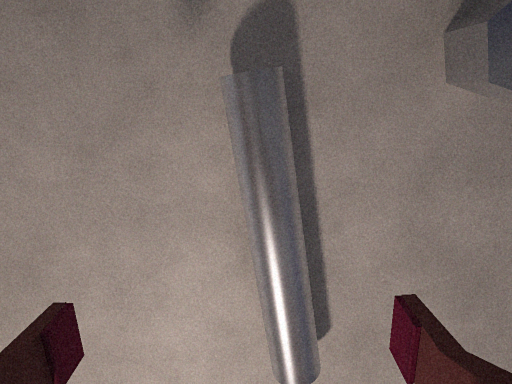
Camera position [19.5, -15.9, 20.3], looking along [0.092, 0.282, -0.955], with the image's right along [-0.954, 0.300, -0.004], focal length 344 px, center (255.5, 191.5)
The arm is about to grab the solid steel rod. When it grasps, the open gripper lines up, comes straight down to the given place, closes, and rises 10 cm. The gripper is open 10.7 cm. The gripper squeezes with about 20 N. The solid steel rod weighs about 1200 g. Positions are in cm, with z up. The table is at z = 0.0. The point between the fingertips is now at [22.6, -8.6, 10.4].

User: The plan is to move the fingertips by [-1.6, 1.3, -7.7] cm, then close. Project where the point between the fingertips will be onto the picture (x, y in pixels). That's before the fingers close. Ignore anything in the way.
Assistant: [277, 246]

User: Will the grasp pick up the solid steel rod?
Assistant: No

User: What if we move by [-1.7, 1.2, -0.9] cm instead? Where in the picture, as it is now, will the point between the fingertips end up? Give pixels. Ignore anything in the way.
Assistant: [288, 323]

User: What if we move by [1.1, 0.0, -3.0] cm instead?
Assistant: [215, 284]

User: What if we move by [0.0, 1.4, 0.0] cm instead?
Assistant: [246, 356]

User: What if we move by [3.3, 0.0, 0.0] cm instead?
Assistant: [146, 348]

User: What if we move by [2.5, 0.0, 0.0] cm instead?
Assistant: [168, 343]

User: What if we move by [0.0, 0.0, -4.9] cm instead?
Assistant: [241, 257]

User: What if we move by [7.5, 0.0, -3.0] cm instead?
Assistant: [79, 323]
